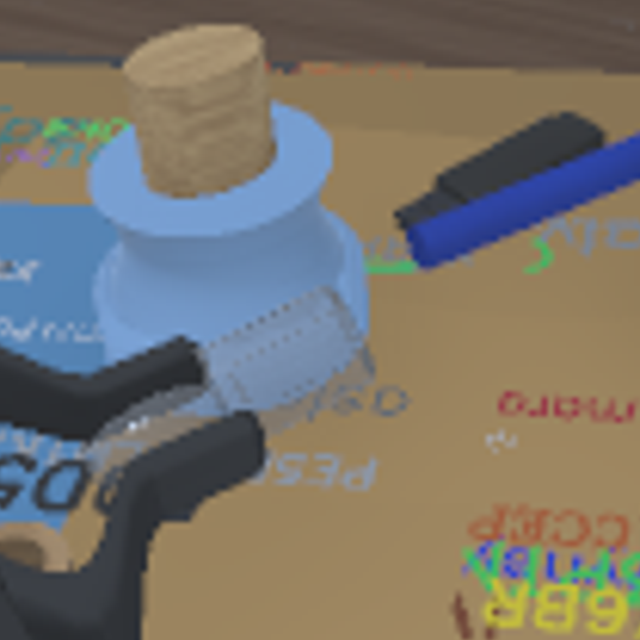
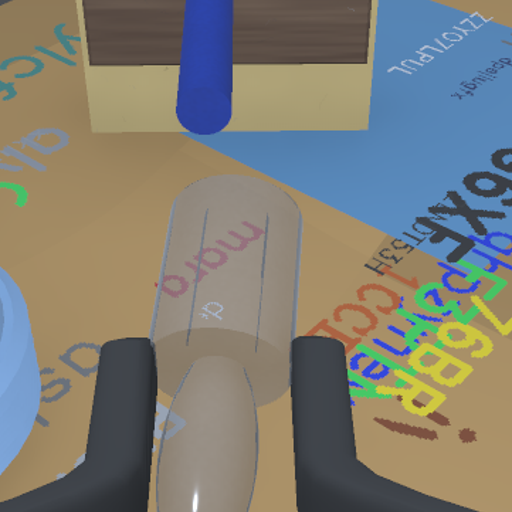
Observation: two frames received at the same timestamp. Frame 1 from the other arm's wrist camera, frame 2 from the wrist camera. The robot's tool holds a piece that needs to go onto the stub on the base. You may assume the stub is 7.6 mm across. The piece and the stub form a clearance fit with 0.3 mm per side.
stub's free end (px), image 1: (418, 249)
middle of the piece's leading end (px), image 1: (352, 331)
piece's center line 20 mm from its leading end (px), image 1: (239, 391)
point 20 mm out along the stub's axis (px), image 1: (309, 294)
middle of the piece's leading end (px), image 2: (236, 219)
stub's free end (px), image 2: (203, 111)
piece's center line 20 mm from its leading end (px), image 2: (221, 347)
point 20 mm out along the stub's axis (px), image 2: (199, 199)
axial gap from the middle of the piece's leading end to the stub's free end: 15.4 mm
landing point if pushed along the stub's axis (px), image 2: (237, 151)
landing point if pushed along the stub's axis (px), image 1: (435, 295)

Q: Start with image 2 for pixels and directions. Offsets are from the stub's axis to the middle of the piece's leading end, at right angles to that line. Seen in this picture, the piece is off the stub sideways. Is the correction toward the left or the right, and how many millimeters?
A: Toward the left, 4.7 mm

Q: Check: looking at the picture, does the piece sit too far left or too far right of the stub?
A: Too far right

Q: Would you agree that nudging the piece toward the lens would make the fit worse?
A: No

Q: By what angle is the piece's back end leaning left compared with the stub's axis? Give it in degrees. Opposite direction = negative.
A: 5

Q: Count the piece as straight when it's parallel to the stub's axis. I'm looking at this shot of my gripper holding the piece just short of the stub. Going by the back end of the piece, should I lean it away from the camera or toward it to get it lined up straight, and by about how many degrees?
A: Toward the camera, 11°

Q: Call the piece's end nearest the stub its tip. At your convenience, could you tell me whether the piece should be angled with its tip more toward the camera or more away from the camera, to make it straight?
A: Away
